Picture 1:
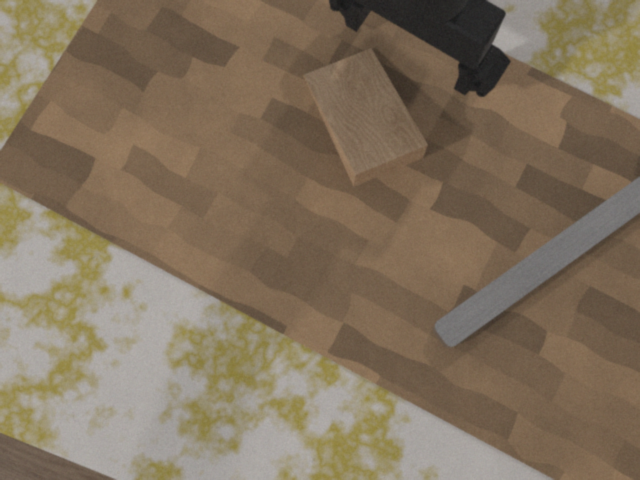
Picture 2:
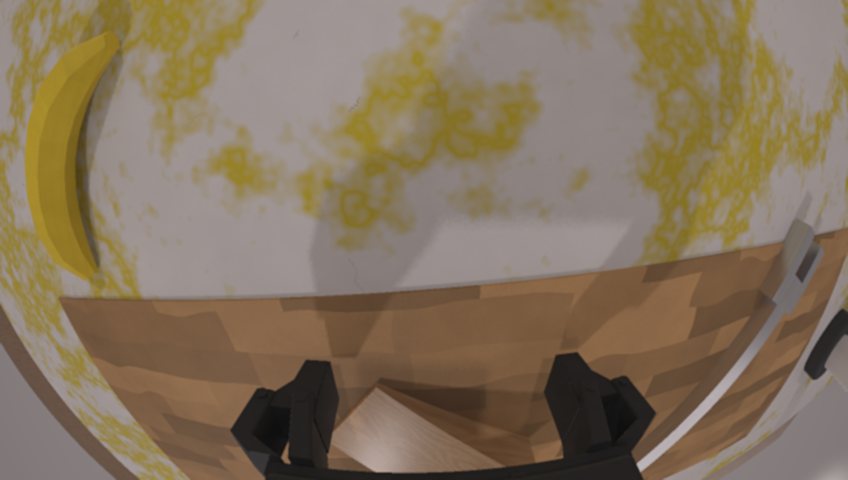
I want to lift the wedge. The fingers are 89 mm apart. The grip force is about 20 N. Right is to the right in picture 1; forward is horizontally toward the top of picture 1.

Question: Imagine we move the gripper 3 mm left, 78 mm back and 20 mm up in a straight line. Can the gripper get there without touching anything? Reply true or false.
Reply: true
